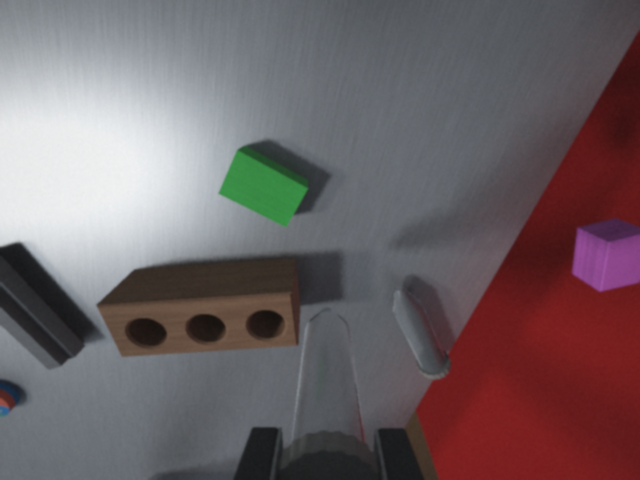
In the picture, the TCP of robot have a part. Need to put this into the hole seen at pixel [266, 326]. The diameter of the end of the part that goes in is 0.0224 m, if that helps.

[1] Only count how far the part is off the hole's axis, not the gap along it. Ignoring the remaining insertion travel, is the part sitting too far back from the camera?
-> No.
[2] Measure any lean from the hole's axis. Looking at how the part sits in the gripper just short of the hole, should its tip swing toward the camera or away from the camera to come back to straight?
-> Its tip should swing 9° toward the camera.
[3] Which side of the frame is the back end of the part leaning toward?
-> Left
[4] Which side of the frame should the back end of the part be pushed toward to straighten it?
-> Right
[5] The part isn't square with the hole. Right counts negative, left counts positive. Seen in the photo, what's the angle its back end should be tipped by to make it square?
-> -4°
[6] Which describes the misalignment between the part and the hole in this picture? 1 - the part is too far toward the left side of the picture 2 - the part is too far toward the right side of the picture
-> 2
